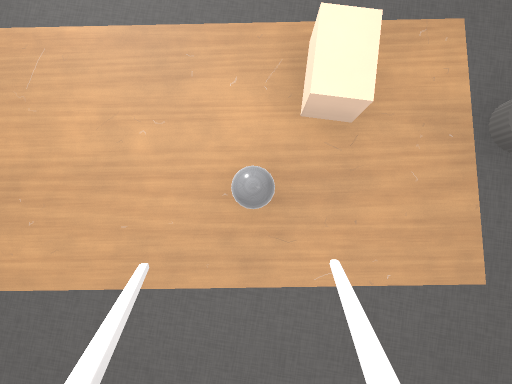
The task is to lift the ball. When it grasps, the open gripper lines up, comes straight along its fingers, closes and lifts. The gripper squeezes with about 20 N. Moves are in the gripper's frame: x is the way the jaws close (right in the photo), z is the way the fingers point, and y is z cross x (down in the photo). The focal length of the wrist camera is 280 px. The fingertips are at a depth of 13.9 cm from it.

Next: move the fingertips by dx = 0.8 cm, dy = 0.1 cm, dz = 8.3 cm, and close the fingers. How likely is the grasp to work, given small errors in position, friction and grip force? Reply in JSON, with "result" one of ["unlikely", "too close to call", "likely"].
{"result": "likely"}
